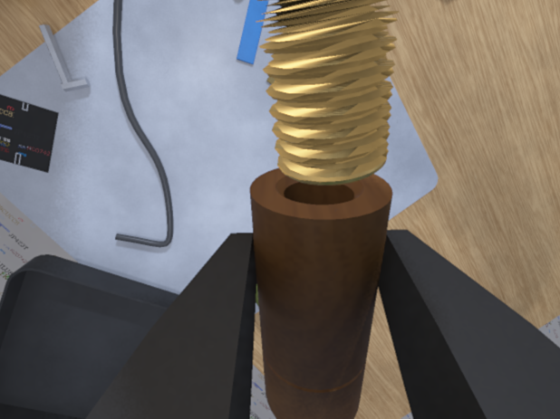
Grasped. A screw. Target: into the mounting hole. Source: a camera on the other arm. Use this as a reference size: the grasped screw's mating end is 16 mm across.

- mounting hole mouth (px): (318, 185)
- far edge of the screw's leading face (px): (330, 140)
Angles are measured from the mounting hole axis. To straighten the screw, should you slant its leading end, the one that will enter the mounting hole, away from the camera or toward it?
toward
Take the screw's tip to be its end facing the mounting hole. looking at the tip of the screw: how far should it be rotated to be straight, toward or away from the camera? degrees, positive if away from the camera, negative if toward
-9°
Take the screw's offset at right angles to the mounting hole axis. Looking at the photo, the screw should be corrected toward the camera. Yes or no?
No
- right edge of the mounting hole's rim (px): (355, 186)
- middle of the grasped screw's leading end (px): (330, 159)
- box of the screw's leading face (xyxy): [282, 140, 382, 185]
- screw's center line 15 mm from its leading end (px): (326, 46)
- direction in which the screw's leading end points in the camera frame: [0.15, 0.82, 0.55]
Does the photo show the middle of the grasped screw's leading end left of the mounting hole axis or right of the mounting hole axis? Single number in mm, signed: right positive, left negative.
2.0
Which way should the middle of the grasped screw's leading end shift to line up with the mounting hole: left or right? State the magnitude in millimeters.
left, 2.0 mm
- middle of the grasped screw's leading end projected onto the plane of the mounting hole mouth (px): (326, 243)
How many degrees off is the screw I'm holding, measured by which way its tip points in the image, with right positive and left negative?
5°
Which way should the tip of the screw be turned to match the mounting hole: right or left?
Left
